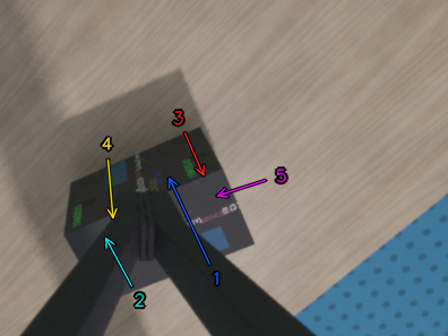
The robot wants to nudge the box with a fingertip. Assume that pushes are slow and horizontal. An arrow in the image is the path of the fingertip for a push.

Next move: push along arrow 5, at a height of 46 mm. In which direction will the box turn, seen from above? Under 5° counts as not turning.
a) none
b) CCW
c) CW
a
